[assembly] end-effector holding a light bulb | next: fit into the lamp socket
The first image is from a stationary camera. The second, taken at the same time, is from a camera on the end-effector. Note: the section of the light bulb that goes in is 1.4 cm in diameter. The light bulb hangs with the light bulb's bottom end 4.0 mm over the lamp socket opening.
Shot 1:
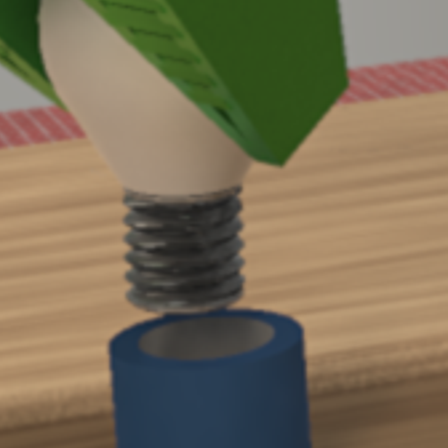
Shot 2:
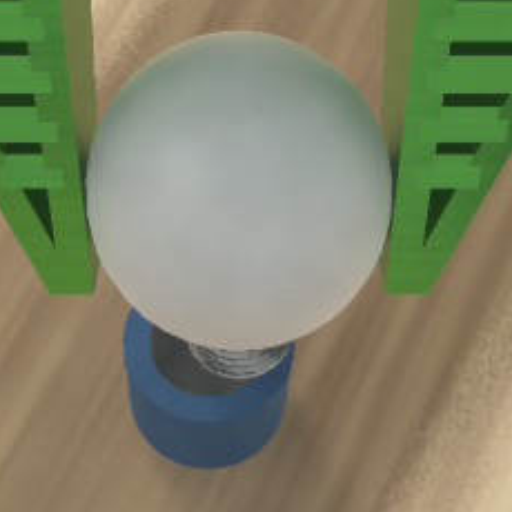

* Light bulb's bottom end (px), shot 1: (185, 297)
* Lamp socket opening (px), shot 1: (206, 337)
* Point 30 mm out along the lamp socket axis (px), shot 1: (187, 81)
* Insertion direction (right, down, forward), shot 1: [0.05, 0.98, 0.20]
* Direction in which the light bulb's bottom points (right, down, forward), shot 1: [0.00, 0.98, 0.20]
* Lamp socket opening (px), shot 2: (209, 341)
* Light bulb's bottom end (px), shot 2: (239, 331)
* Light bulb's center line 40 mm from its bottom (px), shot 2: (239, 150)
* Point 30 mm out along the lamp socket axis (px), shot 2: (211, 216)
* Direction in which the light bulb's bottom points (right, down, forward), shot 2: [0.00, 0.26, 0.97]
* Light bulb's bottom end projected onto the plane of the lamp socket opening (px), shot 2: (238, 345)
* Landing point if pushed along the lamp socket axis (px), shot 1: (188, 330)
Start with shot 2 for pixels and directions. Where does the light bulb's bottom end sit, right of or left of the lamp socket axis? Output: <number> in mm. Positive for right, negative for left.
3.8
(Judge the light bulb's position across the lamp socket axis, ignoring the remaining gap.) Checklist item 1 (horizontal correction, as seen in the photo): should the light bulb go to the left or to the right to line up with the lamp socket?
Left
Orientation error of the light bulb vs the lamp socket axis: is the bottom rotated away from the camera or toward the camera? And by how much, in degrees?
Away, 2 deg
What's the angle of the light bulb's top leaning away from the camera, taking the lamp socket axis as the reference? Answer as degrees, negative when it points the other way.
-2
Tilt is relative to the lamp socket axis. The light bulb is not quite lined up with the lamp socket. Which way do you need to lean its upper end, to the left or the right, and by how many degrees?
To the right, 2°
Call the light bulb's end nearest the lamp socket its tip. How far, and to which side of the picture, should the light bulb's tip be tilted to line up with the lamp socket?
2° to the left
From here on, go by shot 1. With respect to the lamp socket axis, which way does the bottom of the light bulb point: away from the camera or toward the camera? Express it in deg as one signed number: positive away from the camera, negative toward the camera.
1
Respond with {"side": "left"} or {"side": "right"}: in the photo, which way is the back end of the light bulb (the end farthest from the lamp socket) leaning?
{"side": "right"}
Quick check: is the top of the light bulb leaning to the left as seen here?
No.
